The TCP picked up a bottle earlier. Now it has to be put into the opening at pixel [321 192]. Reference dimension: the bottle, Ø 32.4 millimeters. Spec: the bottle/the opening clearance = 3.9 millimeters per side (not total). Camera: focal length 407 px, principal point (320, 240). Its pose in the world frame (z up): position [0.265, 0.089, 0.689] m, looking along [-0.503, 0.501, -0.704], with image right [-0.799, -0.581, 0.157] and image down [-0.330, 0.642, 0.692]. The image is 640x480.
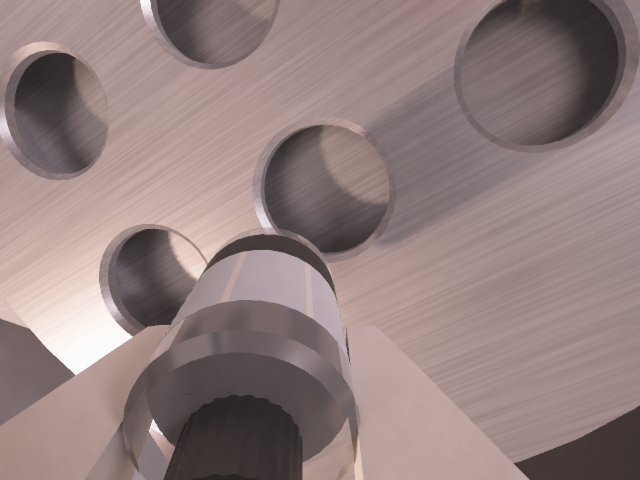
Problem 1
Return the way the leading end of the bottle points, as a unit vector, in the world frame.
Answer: [-0.35, 0.32, -0.88]
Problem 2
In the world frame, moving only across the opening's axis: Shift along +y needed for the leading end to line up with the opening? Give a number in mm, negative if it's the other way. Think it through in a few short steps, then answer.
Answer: Move right ≈ 8.8 mm, along [-0.70, -0.64, 0.31]
Move toward the bottom of the picture ≈ -22.2 mm, along [-0.42, 0.73, 0.54]
y: 8.8 × -0.64 + -22.2 × 0.73 = -21.8 mm
So: -21.8
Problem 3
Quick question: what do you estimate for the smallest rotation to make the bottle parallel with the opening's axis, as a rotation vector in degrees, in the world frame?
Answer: [-2, 14, 5]
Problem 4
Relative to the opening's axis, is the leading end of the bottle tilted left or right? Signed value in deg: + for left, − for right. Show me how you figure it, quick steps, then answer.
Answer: Leading end at (269, 286)
50 mm back along its center line: (244, 430)
If it were straight, that would be at (158, 395)
The difference has a component of 78.8 px right
At about 6.74 px/mm, that's 78.8 / 6.74 = 11.7 mm
Its tail end leans asin(11.7 / 50) = 14° that way, so its leading end points left
So: 14
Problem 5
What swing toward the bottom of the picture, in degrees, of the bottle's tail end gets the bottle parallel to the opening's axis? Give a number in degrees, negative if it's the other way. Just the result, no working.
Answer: -6
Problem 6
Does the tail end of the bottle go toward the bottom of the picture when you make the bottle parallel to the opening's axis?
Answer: no
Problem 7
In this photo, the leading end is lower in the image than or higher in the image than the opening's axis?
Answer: lower
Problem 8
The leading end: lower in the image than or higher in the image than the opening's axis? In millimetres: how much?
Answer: lower, 22.2 mm
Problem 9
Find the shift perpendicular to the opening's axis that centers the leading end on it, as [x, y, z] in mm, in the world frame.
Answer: [3.2, -21.7, -9.3]
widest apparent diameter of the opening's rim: 134 px
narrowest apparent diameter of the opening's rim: 130 px
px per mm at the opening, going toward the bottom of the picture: 3.3
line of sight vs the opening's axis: 12°
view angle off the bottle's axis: 24°
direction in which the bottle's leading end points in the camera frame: [-0.05, -0.29, 0.95]
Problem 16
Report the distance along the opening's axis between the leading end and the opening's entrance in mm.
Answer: Can't tell exactly when looking along the axis: probably 18 to 31 mm. A side view would help.
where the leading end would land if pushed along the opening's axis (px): (294, 262)
